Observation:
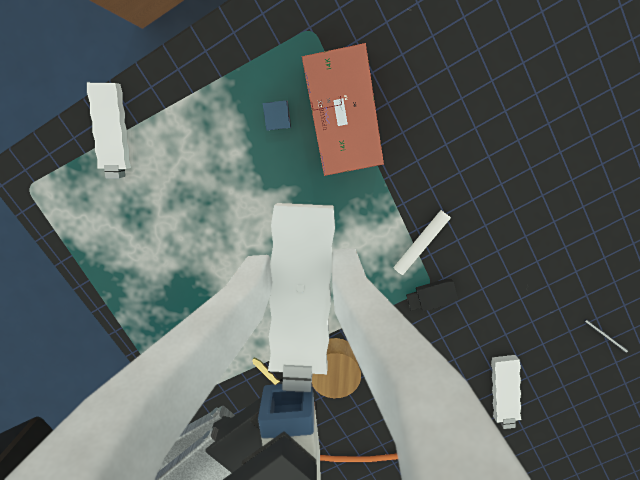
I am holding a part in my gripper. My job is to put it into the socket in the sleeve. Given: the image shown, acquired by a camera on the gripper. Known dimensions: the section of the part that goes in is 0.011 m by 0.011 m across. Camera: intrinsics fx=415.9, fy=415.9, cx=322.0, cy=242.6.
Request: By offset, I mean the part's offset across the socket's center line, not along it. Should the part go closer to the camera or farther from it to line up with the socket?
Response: Closer

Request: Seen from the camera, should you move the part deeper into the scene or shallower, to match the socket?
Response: Shallower

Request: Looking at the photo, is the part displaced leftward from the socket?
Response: No

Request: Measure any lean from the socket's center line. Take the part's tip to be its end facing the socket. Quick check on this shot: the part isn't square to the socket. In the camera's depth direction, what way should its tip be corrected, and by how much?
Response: Away from the camera, 6°

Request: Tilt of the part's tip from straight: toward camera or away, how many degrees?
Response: Toward, 6°

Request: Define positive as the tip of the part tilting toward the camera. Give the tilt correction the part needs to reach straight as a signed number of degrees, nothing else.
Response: -6

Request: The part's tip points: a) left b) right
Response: a

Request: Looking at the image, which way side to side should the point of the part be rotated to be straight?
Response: Right
